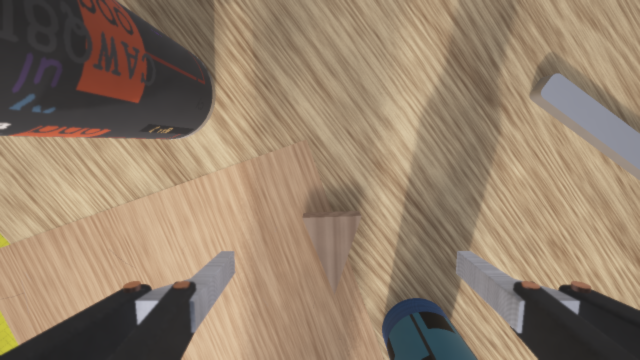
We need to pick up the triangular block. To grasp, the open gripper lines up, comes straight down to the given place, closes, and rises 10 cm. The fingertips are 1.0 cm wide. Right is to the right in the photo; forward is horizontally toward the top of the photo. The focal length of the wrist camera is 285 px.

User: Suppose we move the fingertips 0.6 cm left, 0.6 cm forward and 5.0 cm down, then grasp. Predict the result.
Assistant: It's held firmly, and lifts cleanly.

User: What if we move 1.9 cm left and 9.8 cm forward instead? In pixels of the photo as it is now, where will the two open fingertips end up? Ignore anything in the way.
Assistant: [175, 19] and [422, 17]

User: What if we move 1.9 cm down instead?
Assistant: [246, 246] and [438, 246]

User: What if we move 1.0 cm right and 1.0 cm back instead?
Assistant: [259, 284] and [478, 284]

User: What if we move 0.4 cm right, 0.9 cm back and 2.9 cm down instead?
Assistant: [259, 255] and [438, 255]

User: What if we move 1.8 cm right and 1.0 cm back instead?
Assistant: [277, 283] and [497, 283]

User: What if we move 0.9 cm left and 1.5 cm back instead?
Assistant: [216, 295] and [433, 295]

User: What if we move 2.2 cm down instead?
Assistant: [247, 244] and [436, 244]
